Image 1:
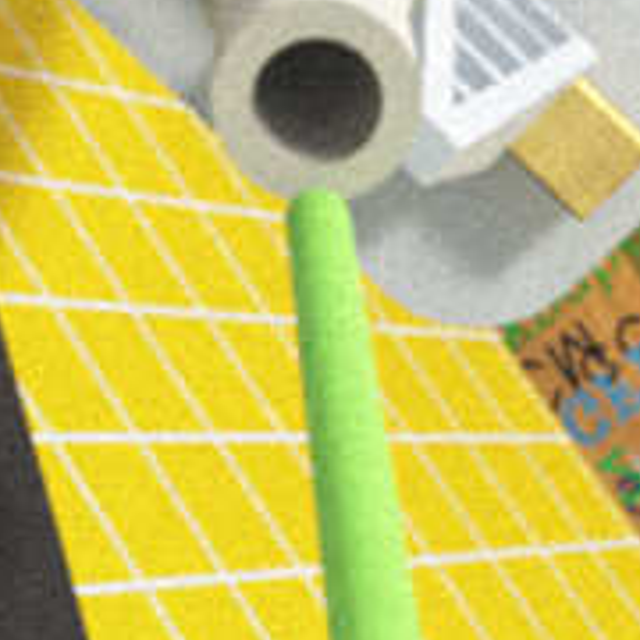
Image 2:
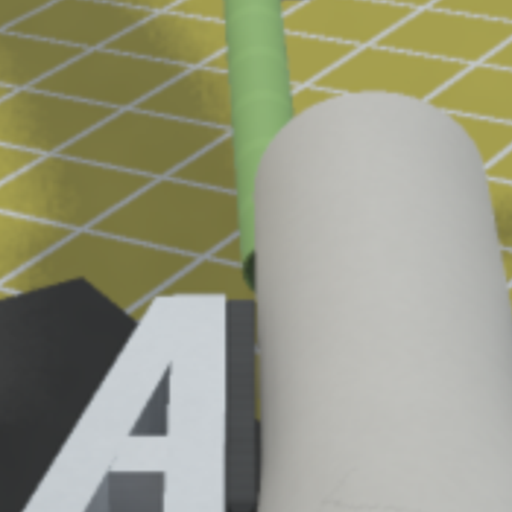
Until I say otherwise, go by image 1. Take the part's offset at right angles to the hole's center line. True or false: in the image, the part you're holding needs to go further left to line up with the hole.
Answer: False
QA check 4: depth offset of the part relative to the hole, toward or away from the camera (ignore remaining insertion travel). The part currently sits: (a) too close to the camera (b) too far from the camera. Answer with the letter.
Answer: b
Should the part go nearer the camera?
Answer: Yes
